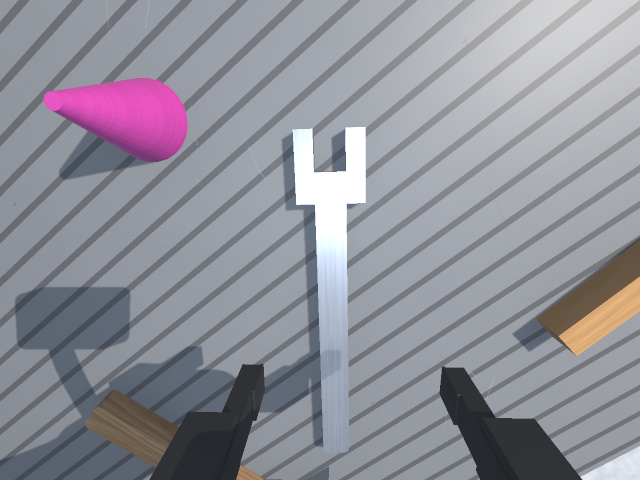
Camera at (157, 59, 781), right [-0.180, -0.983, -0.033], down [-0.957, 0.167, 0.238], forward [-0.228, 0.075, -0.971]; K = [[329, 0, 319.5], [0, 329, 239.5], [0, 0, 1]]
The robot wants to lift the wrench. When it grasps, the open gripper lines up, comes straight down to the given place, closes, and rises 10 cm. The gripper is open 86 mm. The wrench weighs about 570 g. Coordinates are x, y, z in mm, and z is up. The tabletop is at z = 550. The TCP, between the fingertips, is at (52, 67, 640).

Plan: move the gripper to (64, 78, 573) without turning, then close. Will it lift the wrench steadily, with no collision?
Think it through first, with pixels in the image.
Open fingertips: (264, 301) and (390, 302)
Their height above the table: 23 mm
Way in: clear.
Between the pads: nothing. They close 10 mm short of it.
Answer: No.
